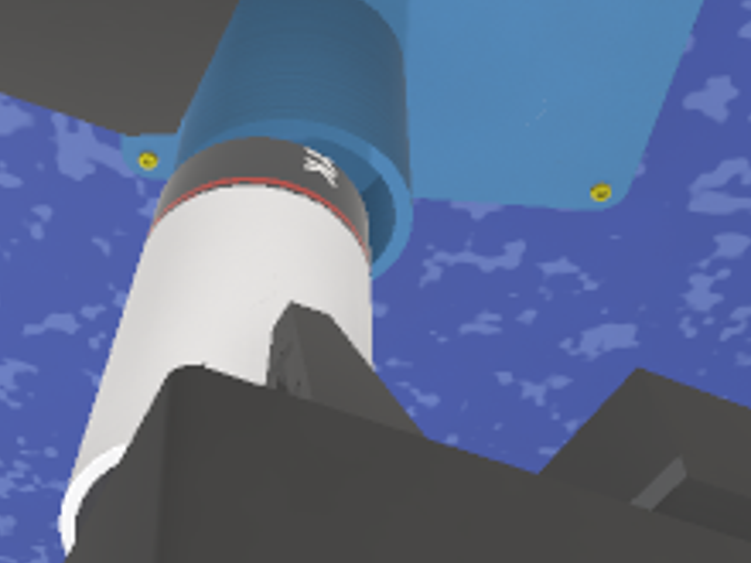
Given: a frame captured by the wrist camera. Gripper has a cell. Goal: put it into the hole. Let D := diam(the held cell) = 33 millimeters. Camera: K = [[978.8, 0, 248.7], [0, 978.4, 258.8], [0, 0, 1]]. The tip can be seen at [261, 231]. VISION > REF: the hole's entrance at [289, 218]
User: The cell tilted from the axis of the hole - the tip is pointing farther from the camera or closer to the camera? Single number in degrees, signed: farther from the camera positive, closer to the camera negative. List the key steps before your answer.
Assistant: Tip at [261, 231]
30 mm back along its center line: [243, 356]
If it were straight, that would be at [245, 385]
The difference has a component of 26.3 px closer to the camera
At about 4.79 px/mm, that's 26.3 / 4.79 = 5.5 mm
Its rear end leans asin(5.5 / 30) = 11° that way, so its tip points farther from the camera
Final answer: 11

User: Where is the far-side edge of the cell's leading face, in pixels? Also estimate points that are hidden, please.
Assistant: [254, 315]

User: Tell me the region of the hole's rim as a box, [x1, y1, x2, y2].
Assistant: [184, 134, 395, 291]

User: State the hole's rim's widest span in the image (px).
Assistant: 211 px

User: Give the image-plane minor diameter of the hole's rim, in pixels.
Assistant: 156 px

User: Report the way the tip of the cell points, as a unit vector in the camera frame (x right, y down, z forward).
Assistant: [0.09, -0.56, 0.82]

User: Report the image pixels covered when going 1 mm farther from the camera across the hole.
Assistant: 4.6

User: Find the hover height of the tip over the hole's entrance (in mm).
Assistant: 5.3 mm

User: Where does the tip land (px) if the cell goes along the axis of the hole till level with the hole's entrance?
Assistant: [263, 208]
